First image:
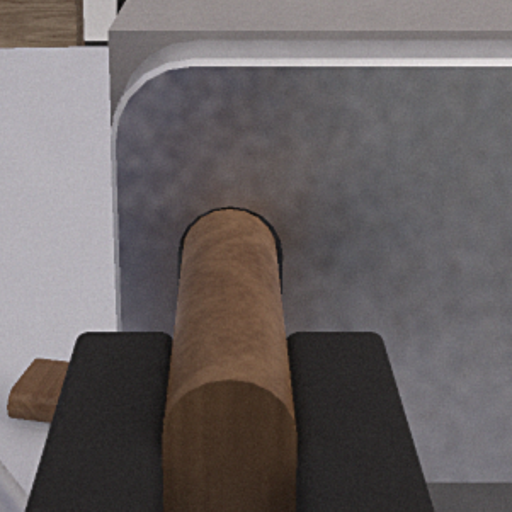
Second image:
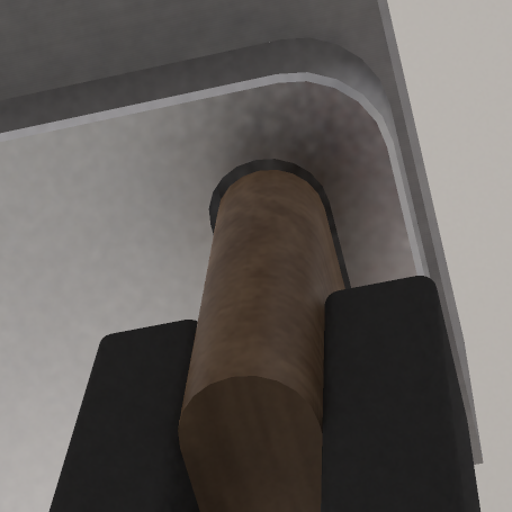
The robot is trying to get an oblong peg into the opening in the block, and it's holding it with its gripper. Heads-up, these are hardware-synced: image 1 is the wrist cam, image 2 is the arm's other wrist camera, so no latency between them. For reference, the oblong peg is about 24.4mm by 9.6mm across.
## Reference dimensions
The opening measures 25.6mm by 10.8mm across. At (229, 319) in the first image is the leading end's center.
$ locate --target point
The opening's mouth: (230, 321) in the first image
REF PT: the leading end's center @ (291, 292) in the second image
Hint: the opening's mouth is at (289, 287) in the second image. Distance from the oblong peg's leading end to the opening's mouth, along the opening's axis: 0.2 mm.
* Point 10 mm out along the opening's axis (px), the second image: (285, 347)
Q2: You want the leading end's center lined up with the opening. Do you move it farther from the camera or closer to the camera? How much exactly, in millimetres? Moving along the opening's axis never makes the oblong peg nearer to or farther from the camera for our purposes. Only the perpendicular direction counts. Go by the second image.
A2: 0.4 mm closer
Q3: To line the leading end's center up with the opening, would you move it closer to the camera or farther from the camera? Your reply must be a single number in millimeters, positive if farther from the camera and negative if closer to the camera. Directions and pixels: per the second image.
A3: -0.4
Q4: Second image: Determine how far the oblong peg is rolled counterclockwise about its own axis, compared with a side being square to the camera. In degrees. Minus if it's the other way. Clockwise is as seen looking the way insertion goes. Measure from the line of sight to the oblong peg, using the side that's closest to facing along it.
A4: 17
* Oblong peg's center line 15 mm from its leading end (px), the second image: (285, 385)
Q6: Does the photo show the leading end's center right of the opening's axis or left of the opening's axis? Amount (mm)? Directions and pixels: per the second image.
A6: 0.2 mm right
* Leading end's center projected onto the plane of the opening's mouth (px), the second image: (291, 291)
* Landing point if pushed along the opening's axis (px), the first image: (229, 318)
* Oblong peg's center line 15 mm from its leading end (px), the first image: (229, 398)
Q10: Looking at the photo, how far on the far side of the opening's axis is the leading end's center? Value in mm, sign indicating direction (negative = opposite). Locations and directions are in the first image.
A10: -0.4
